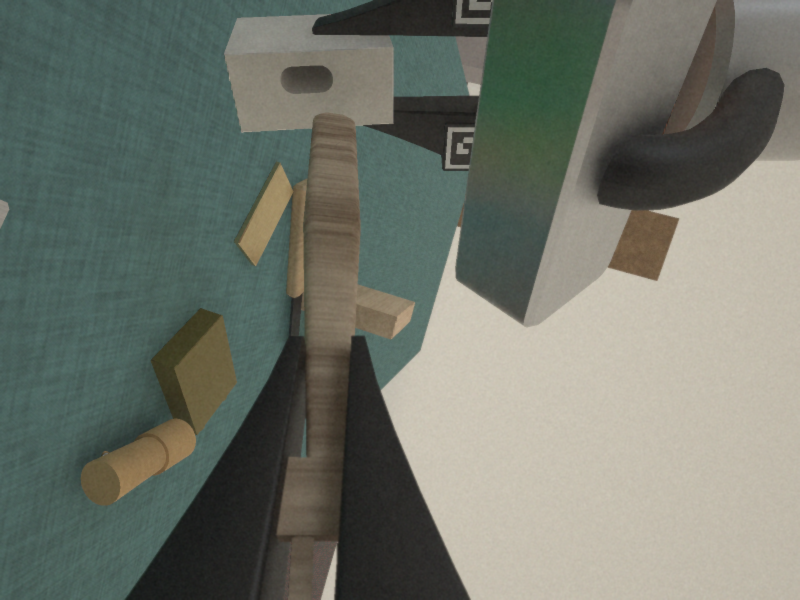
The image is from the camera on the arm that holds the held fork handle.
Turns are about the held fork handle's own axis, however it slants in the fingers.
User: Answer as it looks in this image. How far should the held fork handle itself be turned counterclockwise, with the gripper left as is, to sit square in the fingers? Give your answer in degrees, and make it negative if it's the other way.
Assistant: 11
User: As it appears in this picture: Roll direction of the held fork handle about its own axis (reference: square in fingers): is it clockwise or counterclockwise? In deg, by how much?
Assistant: 11° clockwise
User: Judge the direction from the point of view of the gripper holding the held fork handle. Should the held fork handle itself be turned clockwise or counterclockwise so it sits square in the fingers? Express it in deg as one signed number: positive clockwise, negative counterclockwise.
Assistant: -11
